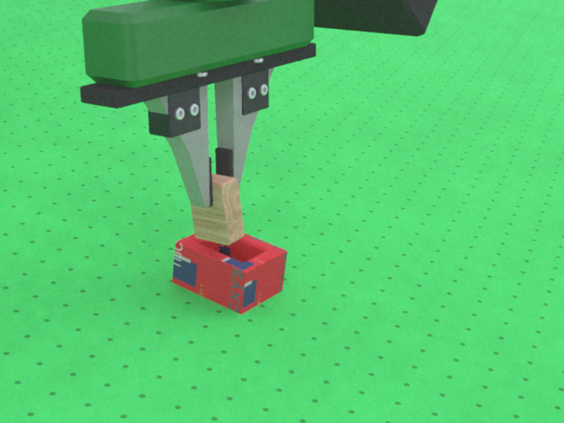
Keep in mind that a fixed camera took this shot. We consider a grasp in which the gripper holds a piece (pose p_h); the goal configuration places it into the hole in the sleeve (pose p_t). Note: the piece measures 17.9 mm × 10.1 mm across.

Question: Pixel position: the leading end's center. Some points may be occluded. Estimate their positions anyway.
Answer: (220, 238)

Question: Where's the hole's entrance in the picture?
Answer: (231, 245)

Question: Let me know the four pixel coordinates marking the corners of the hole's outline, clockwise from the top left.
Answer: (197, 241), (221, 231), (266, 249), (242, 261)

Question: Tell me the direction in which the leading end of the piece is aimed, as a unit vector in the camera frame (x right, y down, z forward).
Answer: [0.10, 0.92, 0.38]

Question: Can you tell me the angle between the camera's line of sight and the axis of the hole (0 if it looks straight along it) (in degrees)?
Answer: 64.1°

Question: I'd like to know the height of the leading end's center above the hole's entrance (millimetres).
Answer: 6.2 mm

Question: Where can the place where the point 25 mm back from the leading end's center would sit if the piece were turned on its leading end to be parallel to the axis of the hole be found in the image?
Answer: (225, 181)

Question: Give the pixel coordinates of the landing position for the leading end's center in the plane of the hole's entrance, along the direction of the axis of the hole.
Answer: (218, 251)

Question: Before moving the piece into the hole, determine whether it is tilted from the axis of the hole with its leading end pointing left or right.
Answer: Right

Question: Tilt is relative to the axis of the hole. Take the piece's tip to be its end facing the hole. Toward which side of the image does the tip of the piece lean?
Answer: Right

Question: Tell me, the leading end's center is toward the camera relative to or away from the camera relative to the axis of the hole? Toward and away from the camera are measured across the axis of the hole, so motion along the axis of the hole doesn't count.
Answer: Toward

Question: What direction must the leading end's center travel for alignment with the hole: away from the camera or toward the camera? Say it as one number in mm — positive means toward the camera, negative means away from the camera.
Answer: -6.8

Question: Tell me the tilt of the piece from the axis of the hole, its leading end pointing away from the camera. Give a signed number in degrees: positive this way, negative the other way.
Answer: -1.5

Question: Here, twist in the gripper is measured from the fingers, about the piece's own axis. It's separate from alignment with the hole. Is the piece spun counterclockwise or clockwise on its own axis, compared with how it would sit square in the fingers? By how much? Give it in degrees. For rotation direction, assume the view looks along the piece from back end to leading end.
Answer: Clockwise, 0.6°
